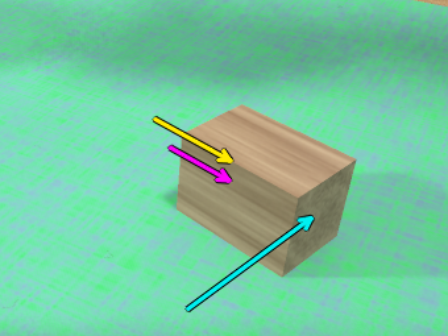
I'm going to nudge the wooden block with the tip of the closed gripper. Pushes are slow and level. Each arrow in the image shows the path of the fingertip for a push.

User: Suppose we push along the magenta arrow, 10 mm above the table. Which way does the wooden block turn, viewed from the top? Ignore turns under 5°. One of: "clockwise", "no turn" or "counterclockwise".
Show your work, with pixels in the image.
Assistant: The push goes from (170, 147) to (228, 180).
In the image, it goes mostly right.
The center of mass is at (260, 185). Projected to the push's height, it's at (258, 197).
The push's line passes through the center of mass.
Pushing right, through the center of mass, slides it with almost no turn.
Answer: no turn
